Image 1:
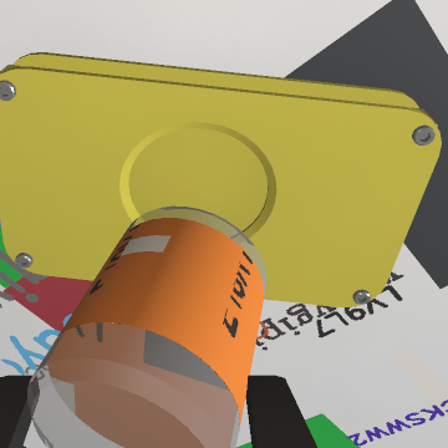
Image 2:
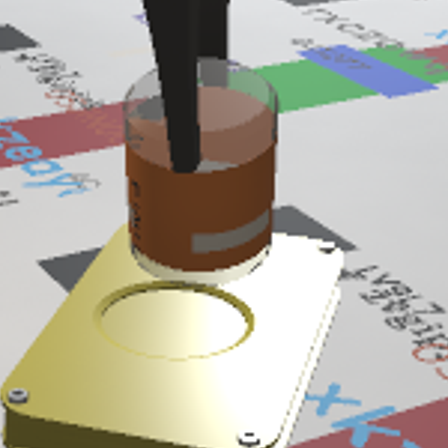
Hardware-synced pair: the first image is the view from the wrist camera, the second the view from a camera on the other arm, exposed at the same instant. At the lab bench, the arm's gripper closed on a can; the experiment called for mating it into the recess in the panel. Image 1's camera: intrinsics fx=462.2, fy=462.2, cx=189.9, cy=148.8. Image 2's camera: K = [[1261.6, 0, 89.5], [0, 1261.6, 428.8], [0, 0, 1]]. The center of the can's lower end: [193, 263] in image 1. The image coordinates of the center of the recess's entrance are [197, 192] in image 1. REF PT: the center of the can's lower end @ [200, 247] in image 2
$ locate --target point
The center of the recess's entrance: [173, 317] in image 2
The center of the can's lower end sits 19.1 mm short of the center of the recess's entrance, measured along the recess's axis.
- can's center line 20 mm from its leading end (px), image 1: [164, 335]
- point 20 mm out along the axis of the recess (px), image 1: [193, 246]
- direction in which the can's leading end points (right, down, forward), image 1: [0.27, -0.46, 0.85]
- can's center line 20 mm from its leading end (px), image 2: [200, 175]
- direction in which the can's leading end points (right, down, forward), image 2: [0.06, 0.69, 0.72]
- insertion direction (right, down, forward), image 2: [0.00, 0.83, 0.56]
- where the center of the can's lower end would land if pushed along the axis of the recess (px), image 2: [196, 320]
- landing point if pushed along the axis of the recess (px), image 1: [197, 210]
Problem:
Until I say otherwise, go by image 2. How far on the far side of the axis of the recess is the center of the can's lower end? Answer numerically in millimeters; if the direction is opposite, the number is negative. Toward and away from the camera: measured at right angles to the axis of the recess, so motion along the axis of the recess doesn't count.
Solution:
-0.8
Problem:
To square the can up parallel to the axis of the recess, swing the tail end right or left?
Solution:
right
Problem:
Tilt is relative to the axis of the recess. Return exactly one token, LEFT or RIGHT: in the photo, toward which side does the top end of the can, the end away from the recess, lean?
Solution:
LEFT
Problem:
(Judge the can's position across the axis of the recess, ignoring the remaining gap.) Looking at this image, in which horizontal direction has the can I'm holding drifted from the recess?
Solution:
To the right.
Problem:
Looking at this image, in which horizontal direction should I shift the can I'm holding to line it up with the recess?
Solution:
To the left.
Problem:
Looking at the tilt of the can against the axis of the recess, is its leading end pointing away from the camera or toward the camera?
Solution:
away
